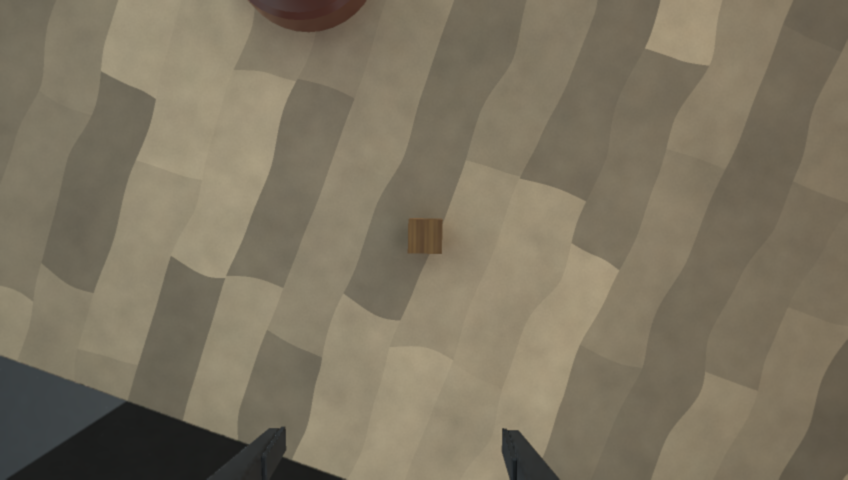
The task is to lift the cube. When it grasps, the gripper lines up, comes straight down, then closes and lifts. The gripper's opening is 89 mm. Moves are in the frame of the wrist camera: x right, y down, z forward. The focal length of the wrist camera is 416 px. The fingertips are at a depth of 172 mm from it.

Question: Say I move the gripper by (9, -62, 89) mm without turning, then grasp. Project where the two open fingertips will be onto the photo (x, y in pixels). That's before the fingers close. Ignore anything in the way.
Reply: (347, 271) and (490, 272)

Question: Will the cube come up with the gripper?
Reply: No.

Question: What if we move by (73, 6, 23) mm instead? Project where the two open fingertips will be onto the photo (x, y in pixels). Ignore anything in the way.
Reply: (458, 427) and (648, 428)
